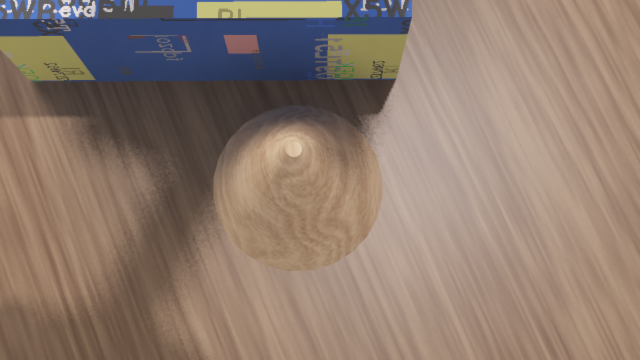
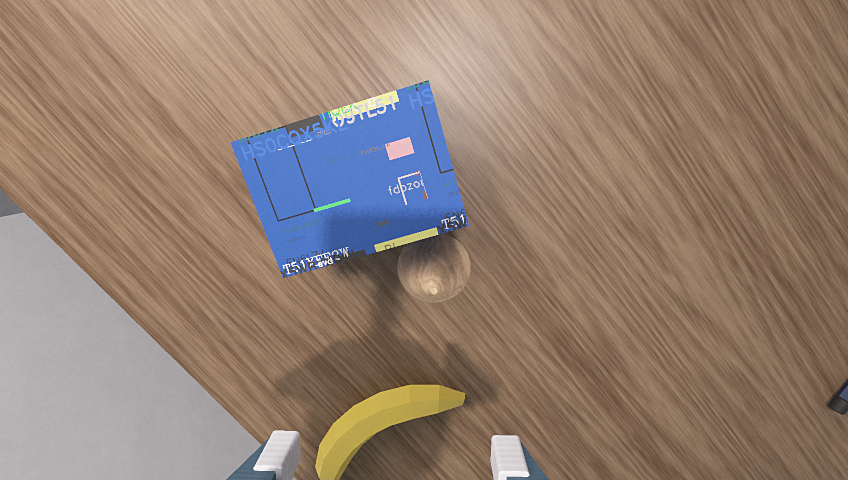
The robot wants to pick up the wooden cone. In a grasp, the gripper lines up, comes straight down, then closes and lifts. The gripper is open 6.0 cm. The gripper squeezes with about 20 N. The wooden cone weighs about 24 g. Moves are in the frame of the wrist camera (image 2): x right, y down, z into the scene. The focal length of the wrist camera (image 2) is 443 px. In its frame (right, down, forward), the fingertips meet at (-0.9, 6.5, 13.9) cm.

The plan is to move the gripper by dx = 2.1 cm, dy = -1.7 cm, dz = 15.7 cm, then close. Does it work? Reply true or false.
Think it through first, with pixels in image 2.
Open fingertips: (396, 310) and (486, 311)
Their height above the table: 3.3 cm
Way in: clear.
Between the pads: nothing. They close 0.6 cm to the side of it.
Answer: false
